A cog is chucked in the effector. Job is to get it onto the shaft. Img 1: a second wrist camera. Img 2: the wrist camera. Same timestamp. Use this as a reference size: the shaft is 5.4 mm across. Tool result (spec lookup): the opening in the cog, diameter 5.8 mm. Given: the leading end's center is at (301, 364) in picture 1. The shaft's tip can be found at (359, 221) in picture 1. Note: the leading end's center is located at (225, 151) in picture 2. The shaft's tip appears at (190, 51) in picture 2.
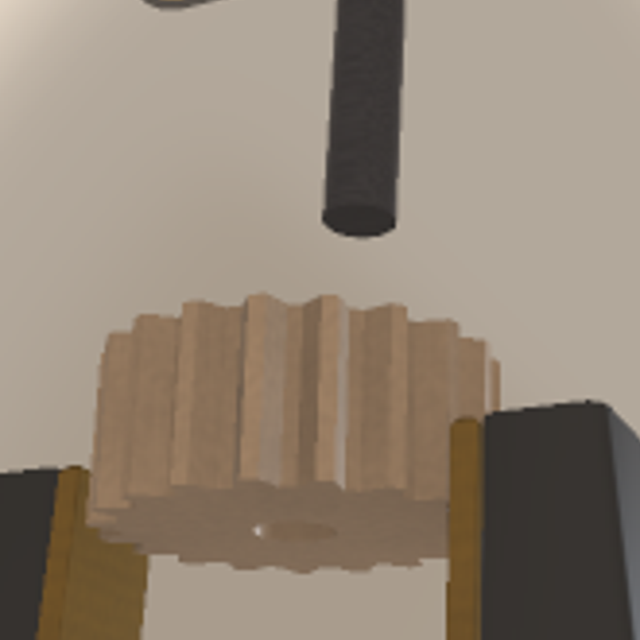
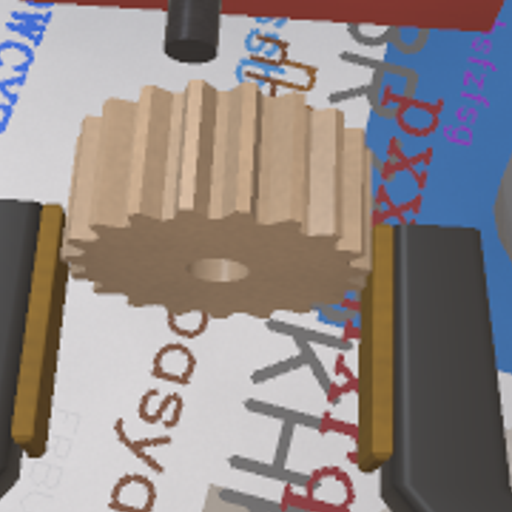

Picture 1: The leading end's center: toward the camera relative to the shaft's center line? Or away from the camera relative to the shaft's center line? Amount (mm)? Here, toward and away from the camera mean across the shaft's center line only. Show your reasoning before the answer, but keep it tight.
Picture 1: leading end at (301, 364), shaft at (359, 221)
Picture 2: leading end at (225, 151), shaft at (190, 51)
Let g be the gap along the axis, d the offset away from picture 1's camera, and s the offset to the right in picture 1
s ≈ -3.5 mm
In picture 1 it looks 10.3 mm out along the axis: 0.89 g + 0.45 d + 0.01 s = 10.3
In picture 2 it looks 9.2 mm out along the axis: 0.89 g - 0.4 d - 0.2 s = 9.2
Solving: g = 10.5 mm, d = 2.2 mm
Final answer: Away, 2.2 mm
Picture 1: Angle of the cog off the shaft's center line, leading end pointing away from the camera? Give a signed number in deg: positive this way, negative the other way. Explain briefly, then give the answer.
If it were straight, the cog would be seen about 68° from end-on
It's seen about 71° from end-on
Its back end leans 71 - 68 = 3° away from the camera, so its leading end points toward the camera
Final answer: -3
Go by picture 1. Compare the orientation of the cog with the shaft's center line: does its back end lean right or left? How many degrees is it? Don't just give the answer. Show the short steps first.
Leading end at (301, 364)
10 mm back along its center line: (296, 504)
If it were straight, that would be at (292, 501)
The difference has a component of 4.3 px right
At about 14.74 px/mm, that's 4.3 / 14.74 = 0.3 mm
Its back end leans asin(0.3 / 10) = 2° that way, so its leading end points left
Final answer: Right, 2°
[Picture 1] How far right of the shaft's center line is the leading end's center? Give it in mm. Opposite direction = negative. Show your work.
Leading end at (301, 364), shaft at (359, 221)
Gap along the axis ≈ 10.5 mm
Pushed straight on, it lands at (310, 231)
Its miss has a component of 48.0 px left
Scale that way ≈ 13.74 px/mm
Offset = 48.0 / 13.74 = 3.5 mm
Final answer: -3.5
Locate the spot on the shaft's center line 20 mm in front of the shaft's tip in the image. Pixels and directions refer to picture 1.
(345, 487)
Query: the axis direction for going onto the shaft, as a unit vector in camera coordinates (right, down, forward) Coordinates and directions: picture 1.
[0.03, -0.90, 0.44]
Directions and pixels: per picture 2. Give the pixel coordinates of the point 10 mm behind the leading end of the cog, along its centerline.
(218, 250)
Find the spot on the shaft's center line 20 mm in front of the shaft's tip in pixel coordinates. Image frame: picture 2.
(173, 245)
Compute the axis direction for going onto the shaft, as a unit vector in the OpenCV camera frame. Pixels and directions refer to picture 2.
[0.03, -0.90, 0.44]
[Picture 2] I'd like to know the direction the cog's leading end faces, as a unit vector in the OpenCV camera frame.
[0.02, -0.87, 0.50]
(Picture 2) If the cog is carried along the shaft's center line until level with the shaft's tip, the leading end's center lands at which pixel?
(232, 53)
